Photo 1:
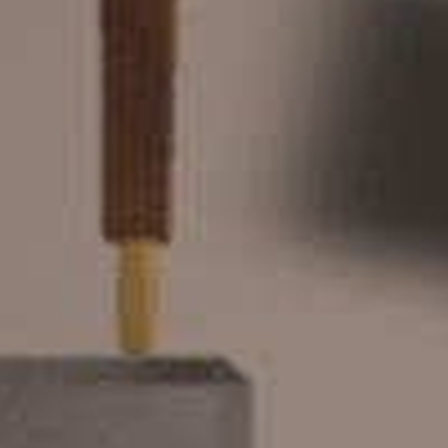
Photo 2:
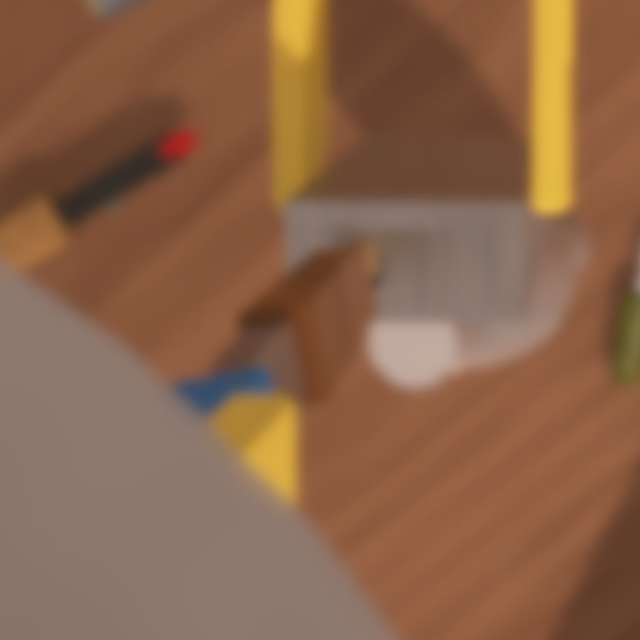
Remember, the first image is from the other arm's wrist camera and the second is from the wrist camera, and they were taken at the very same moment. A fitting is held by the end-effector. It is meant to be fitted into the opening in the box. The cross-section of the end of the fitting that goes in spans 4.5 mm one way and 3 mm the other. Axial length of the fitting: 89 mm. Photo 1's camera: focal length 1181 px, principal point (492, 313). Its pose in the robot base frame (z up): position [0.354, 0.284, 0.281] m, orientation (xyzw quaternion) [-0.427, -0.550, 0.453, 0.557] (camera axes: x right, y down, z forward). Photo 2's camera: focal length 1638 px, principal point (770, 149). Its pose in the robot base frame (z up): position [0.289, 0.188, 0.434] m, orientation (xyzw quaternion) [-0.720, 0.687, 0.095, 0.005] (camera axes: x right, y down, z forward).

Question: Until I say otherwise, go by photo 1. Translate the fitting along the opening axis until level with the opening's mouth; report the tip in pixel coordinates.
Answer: (136, 356)
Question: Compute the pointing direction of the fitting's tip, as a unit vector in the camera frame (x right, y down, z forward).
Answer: [0.00, 1.00, -0.04]
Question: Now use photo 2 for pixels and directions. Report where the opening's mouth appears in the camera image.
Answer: (365, 270)
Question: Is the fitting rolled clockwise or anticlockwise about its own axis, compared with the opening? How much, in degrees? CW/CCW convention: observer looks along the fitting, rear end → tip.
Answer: Can't tell exactly from this view: probably between 16° clockwise and 19° anticlockwise. I'd look again from closer, or from another side.
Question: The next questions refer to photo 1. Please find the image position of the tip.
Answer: (136, 354)
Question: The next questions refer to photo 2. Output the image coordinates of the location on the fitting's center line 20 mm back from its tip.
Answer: (327, 303)
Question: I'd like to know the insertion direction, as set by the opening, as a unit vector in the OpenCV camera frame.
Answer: [-0.08, -0.14, 0.99]
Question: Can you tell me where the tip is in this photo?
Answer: (362, 259)
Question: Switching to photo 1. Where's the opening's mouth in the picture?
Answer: (137, 356)
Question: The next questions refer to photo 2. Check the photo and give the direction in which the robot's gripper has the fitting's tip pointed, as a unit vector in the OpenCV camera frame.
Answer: [-0.08, -0.14, 0.99]
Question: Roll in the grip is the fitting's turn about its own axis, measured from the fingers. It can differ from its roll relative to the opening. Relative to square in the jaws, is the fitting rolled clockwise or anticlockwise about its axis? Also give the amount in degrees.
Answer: Can't tell exactly from this view: probably between 13° clockwise and 22° anticlockwise. I'd look again from closer, or from another side.
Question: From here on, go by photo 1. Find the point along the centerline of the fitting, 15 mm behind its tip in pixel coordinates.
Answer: (138, 179)
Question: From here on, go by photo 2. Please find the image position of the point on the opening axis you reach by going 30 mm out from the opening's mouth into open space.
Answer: (309, 343)
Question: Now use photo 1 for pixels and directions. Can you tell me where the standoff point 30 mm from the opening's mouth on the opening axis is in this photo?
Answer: (141, 11)
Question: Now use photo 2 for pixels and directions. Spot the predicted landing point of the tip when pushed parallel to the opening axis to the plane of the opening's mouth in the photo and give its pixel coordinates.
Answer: (363, 259)
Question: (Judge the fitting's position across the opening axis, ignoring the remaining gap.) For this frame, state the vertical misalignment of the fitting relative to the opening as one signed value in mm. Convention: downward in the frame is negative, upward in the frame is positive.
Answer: +1 mm
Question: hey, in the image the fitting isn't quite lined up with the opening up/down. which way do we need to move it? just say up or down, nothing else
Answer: down
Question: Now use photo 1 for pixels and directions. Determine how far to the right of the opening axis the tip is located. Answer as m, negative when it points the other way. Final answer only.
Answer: 0.000
